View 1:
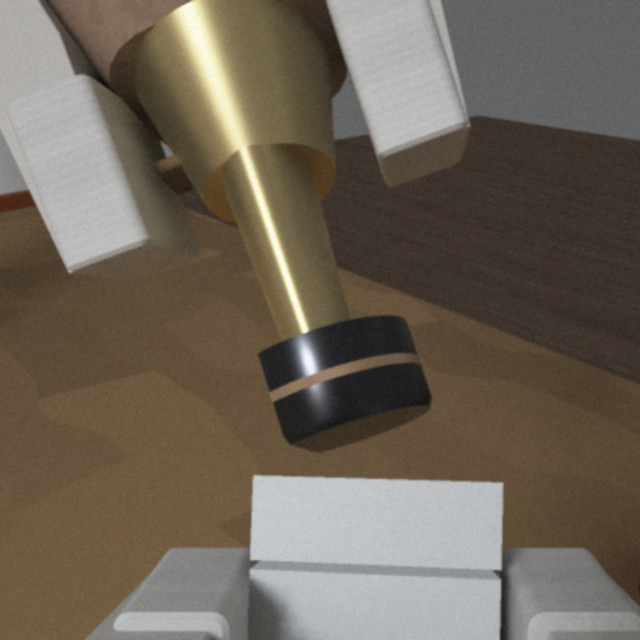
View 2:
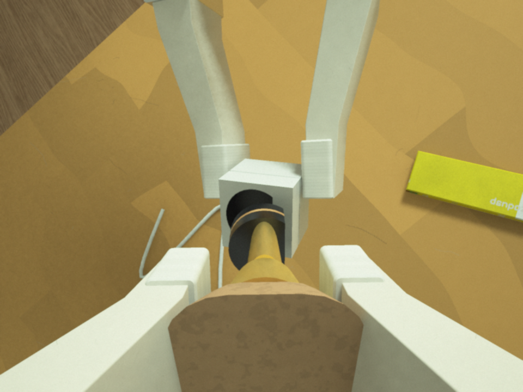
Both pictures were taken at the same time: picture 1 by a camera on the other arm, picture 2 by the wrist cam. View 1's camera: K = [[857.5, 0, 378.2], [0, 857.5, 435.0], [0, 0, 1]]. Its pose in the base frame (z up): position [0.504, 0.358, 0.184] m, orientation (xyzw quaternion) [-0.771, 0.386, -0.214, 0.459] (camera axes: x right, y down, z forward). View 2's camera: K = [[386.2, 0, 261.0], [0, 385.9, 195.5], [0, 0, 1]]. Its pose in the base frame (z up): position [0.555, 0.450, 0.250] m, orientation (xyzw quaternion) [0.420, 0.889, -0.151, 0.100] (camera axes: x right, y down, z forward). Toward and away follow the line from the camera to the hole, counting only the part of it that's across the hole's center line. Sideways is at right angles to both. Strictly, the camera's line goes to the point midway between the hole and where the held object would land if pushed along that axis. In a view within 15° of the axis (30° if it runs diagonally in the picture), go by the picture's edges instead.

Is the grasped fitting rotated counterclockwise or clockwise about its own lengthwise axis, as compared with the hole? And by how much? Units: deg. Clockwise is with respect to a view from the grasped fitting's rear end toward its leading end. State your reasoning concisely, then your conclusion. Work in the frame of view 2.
Across its leading end, its midline runs from (239, 232) to (288, 231)
Matched to the hole, that would run from (239, 232) to (288, 231)
So it's rolled about 0°
So: 0°
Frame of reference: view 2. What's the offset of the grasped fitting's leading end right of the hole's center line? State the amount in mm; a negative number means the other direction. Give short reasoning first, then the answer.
Leading end at (264, 231), hole at (255, 219)
Gap along the axis ≈ 5.2 mm
Pushed straight in, it lands at (269, 224)
Its miss has a component of 14.5 px right
Scale that way ≈ 3.1 px/mm
Offset = 14.5 / 3.1 = 4.7 mm
So: 4.7
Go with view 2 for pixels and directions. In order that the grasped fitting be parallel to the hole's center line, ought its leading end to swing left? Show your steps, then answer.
Leading end at (264, 231)
50 mm back along its center line: (266, 359)
If it were straight, that would be at (180, 345)
The difference has a component of 75.3 px right
At about 5.16 px/mm, that's 75.3 / 5.16 = 14.6 mm
Its rear end leans asin(14.6 / 50) = 17° that way, so its leading end points left
So: No
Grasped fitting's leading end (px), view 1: (350, 434)
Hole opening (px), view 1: (389, 479)
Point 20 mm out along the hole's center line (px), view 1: (394, 304)
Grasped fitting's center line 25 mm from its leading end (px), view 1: (286, 234)
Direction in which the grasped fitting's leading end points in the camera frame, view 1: [0.31, 0.95, -0.11]
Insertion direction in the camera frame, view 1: [-0.03, 1.00, -0.06]
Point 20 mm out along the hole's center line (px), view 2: (230, 249)
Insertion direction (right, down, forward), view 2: [0.34, -0.37, 0.87]
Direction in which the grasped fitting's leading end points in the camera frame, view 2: [0.00, -0.41, 0.91]
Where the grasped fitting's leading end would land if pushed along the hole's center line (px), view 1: (348, 478)
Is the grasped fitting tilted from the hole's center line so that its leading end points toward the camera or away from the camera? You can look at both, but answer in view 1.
Toward
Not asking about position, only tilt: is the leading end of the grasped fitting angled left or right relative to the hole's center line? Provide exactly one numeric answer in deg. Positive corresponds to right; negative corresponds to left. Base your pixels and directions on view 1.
19
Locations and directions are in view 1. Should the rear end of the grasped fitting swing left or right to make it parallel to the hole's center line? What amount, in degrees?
19° right
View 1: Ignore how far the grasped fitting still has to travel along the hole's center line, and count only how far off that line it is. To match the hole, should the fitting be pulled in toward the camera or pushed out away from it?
Pulled in
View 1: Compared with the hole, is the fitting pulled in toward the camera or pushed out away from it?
Pushed out
